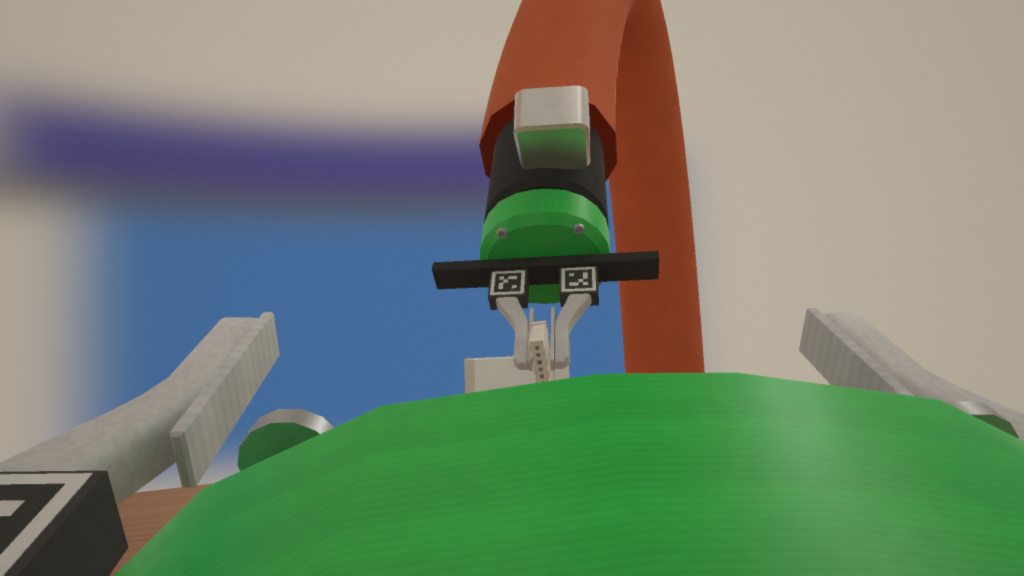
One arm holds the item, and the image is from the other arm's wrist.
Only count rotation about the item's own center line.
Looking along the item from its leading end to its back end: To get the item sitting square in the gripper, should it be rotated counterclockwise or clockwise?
clockwise

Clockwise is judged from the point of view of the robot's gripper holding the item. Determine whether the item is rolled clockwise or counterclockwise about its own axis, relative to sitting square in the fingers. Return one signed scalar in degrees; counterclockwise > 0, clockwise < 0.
-5
